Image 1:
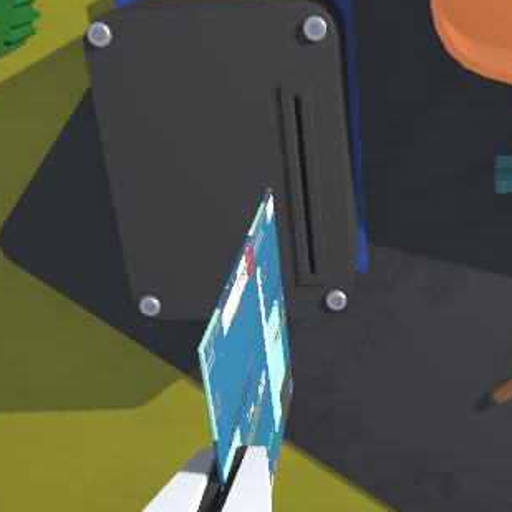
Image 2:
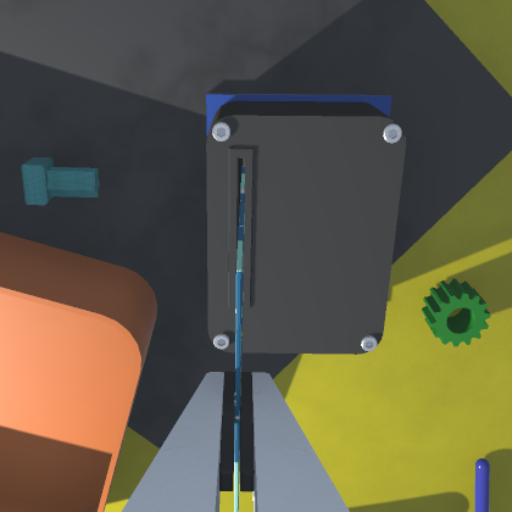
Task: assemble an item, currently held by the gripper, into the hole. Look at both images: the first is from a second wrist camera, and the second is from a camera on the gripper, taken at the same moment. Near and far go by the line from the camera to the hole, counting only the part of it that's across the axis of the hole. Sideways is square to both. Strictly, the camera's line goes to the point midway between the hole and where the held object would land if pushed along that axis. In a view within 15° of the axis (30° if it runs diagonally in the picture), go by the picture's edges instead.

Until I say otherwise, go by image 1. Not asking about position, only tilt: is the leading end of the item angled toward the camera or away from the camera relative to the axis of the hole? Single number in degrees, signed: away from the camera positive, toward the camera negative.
0
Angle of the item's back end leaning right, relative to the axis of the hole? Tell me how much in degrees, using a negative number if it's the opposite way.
0
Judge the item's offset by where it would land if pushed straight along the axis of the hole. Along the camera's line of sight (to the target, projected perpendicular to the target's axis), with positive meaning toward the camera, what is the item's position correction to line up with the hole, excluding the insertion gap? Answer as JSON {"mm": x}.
{"mm": 9.0}
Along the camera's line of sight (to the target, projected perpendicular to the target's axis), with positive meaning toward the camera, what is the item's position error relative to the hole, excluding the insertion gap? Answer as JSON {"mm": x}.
{"mm": -9.0}
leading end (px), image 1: (281, 293)
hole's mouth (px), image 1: (304, 190)
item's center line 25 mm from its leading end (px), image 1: (268, 336)
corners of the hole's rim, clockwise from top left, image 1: (293, 101), (298, 101), (313, 272), (309, 272)
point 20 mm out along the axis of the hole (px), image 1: (297, 211)
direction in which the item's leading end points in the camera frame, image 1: [-0.03, -0.49, 0.87]
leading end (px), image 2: (242, 259)
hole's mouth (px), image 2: (240, 232)
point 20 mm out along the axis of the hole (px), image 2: (239, 249)
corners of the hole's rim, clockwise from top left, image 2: (239, 161), (243, 161), (241, 297), (237, 297)
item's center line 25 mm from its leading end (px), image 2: (241, 290)
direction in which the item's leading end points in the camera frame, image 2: [0.02, -0.45, 0.89]
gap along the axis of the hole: 58.5 mm
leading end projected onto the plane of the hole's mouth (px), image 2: (243, 208)
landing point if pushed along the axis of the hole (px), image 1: (303, 220)
